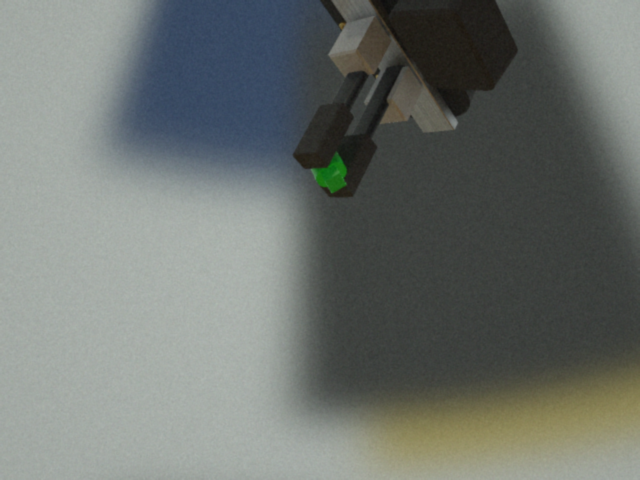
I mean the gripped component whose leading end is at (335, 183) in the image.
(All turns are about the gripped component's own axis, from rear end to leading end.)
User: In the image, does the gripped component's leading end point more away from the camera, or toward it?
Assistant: toward
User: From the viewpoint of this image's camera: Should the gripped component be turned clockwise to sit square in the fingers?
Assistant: no
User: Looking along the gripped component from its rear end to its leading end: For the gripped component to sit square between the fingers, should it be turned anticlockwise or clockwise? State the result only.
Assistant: clockwise
